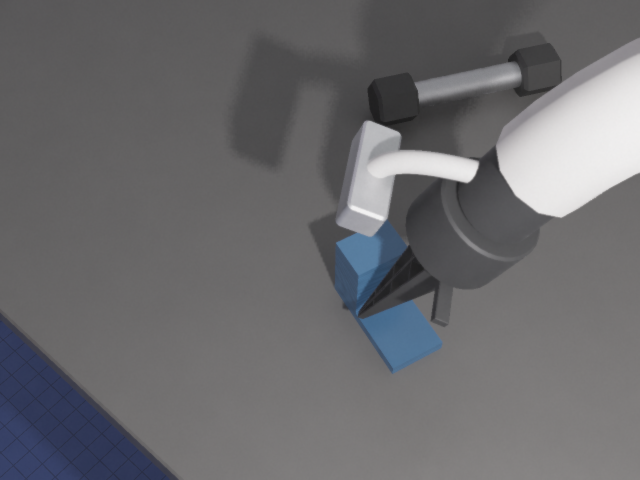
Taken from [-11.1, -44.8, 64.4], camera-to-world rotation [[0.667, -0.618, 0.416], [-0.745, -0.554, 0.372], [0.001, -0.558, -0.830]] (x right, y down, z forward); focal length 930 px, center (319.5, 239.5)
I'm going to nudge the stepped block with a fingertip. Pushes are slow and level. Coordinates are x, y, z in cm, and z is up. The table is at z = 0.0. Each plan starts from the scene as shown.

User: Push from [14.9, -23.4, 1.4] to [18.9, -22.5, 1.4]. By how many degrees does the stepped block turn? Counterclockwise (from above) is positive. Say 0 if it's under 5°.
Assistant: -15

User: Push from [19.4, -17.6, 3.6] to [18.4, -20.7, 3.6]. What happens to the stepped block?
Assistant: It slides, and turns counterclockwise by about 20° (seen from above).

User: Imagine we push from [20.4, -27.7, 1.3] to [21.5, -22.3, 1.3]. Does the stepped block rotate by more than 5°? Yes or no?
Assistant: Yes

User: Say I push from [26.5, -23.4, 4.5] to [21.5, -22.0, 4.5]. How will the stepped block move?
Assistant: It slides, and turns counterclockwise by about 10° (seen from above).

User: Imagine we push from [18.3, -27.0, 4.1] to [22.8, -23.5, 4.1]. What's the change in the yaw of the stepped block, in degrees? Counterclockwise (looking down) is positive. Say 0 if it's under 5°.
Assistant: 18

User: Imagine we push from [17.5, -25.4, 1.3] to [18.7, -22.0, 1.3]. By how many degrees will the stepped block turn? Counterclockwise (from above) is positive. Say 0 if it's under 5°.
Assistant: -15

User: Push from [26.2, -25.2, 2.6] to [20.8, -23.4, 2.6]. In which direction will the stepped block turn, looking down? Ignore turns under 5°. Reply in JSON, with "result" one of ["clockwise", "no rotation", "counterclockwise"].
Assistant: {"result": "no rotation"}

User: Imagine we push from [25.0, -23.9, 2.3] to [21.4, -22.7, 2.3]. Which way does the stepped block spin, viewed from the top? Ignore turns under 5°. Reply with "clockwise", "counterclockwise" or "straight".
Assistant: counterclockwise

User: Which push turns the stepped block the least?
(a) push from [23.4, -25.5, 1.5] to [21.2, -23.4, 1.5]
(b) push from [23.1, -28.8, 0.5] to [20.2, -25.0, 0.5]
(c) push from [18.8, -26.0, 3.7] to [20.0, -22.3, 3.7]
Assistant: (c)
